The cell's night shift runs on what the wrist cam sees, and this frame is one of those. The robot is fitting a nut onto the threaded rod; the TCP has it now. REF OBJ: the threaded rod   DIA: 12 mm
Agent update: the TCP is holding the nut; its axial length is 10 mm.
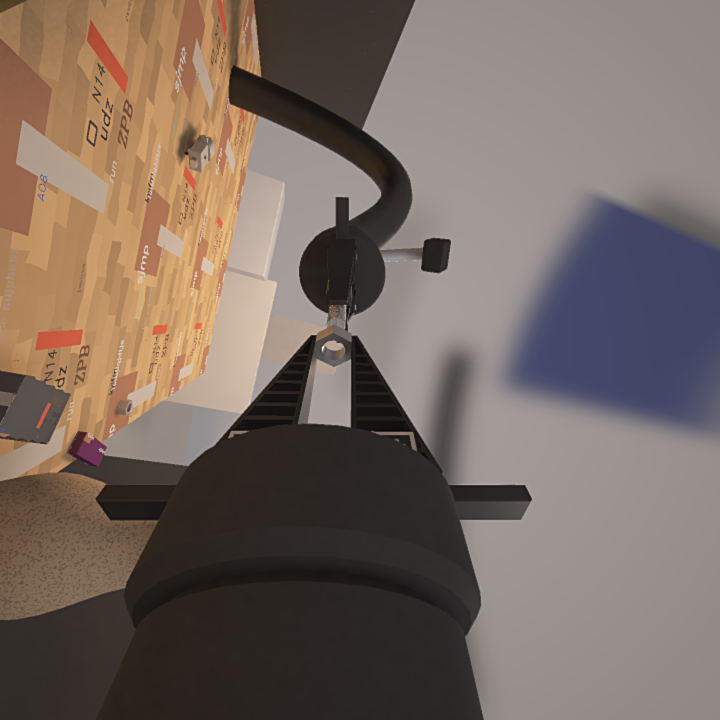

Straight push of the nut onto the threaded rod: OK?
Yes. It's lined up and straight, so slide it straight on.
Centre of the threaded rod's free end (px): x=335, y=326
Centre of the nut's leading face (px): x=334, y=341
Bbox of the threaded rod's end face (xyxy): [326, 317, 345, 334]
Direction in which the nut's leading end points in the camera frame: [-0.02, -0.56, 0.83]
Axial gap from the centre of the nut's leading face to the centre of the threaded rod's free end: 18 mm
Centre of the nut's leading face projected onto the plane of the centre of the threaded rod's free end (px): x=335, y=326
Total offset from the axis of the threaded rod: 0 mm
